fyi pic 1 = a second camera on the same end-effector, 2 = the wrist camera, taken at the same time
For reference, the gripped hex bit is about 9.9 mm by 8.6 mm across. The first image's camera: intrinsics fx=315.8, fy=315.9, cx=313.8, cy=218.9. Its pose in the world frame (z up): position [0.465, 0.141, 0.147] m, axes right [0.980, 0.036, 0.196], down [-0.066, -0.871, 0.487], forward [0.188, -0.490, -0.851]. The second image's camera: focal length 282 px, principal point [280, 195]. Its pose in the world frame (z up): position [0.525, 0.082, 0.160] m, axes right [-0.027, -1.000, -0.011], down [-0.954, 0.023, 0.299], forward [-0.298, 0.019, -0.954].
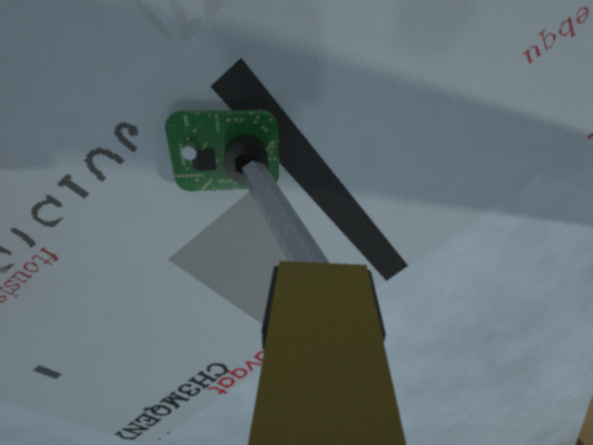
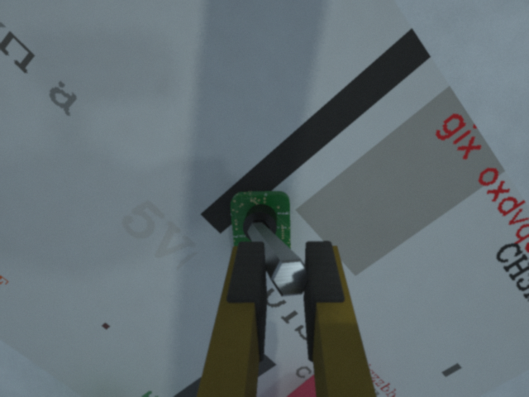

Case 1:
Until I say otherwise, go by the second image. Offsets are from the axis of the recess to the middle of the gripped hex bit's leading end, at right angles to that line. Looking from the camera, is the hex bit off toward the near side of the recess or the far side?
Near side
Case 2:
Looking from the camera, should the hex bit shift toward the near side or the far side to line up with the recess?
Far side
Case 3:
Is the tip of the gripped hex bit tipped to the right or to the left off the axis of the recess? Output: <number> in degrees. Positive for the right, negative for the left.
-8
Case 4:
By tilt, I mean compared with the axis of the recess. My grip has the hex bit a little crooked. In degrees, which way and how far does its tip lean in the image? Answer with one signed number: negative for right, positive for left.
8°
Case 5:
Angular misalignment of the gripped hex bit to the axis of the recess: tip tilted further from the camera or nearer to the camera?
further
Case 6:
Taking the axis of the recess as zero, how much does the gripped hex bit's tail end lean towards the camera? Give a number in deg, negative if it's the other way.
18
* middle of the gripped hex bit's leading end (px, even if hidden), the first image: [252, 171]
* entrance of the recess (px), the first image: [246, 164]
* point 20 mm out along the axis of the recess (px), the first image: [247, 183]
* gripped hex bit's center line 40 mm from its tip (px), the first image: [294, 239]
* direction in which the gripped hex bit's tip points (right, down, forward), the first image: [-0.44, -0.62, 0.65]
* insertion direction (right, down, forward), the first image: [-0.20, -0.49, 0.85]
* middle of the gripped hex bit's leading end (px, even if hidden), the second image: [257, 231]
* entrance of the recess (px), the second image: [259, 227]
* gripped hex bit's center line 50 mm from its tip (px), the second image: [273, 252]
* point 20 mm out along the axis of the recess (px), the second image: [256, 245]
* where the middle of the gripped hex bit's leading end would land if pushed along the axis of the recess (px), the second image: [258, 224]
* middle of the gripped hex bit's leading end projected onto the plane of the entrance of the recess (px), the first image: [252, 163]
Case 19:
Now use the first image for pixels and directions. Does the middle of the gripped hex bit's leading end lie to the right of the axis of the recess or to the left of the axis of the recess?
right
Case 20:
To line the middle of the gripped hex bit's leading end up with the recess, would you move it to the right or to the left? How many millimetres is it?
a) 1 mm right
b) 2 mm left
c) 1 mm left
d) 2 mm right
b
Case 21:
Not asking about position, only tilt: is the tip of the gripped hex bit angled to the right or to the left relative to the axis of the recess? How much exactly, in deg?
left, 16°
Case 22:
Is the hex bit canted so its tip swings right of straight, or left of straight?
Left
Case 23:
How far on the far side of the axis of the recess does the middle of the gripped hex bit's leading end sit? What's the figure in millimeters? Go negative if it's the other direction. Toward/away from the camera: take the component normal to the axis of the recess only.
0
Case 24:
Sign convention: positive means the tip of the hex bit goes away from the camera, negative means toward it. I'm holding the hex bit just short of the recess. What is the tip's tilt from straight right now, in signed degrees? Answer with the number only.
-12
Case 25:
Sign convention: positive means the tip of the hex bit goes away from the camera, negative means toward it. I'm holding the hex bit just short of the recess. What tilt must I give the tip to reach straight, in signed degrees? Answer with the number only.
12
